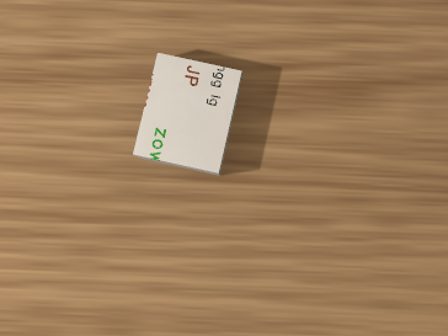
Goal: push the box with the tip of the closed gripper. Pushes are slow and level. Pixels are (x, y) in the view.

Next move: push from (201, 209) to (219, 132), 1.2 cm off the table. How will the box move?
It slides, and turns counterclockwise by about 35° (seen from above).
